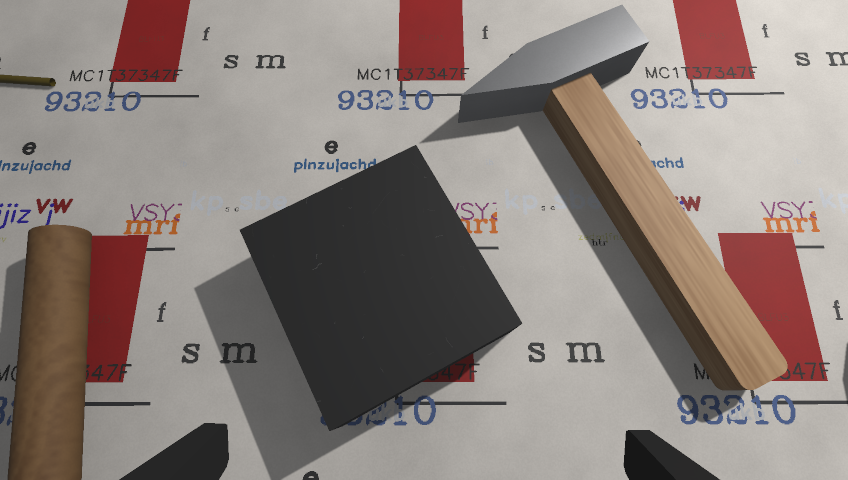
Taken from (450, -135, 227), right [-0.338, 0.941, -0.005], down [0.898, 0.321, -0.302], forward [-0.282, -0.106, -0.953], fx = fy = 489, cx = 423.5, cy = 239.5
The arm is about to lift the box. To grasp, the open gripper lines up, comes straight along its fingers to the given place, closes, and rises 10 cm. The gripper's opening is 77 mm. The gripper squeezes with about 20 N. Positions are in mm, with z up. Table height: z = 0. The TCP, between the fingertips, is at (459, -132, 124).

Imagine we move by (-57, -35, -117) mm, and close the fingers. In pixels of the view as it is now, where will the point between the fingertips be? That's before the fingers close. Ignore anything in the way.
(397, 268)

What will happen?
A finger hits the box on the way in.

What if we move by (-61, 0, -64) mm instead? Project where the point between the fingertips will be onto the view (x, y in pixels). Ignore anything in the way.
(483, 252)

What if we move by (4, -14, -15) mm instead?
(360, 432)

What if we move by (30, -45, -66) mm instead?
(258, 469)
